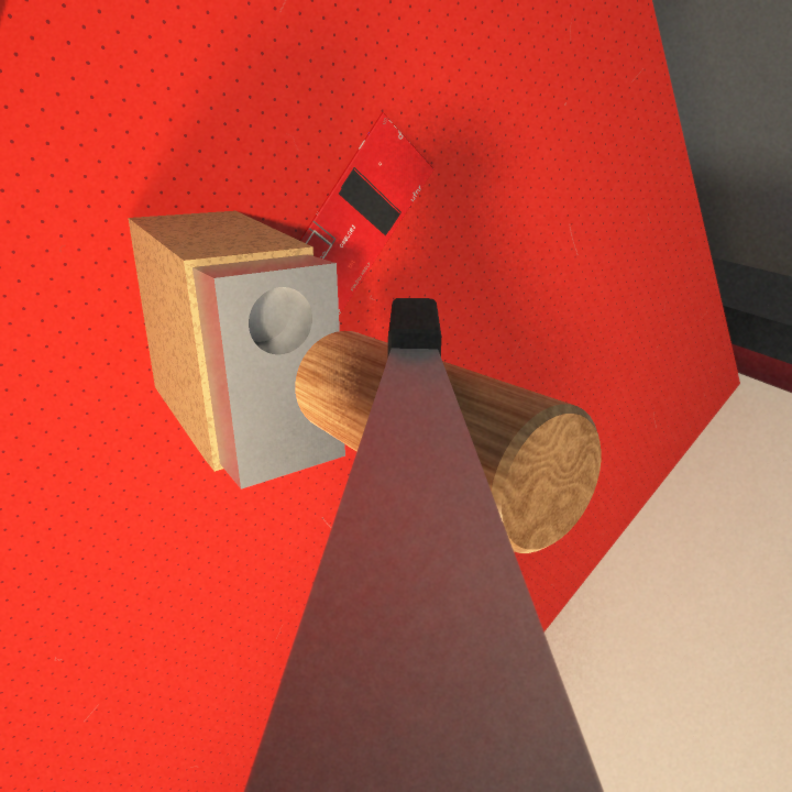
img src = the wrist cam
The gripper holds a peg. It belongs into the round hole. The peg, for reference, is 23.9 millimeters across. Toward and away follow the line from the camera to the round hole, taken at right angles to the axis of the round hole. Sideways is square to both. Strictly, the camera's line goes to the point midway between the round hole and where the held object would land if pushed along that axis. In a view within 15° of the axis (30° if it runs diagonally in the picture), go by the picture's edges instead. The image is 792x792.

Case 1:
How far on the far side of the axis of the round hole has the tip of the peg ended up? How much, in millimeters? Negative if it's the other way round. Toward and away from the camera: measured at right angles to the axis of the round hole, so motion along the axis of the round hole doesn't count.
-19.2
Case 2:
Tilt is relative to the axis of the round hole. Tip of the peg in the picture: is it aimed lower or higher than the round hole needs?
lower
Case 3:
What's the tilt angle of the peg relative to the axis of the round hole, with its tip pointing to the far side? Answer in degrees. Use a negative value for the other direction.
2.0
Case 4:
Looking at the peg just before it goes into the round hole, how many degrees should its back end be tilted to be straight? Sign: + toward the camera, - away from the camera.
-2.0°
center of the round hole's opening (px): (281, 321)
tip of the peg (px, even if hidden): (339, 380)
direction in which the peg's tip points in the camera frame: [-0.57, -0.26, 0.78]
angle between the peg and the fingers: 36.2 degrees
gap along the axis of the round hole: 77.0 mm
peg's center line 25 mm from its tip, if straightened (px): (399, 416)
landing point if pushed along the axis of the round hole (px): (226, 312)
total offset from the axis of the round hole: 20.2 mm
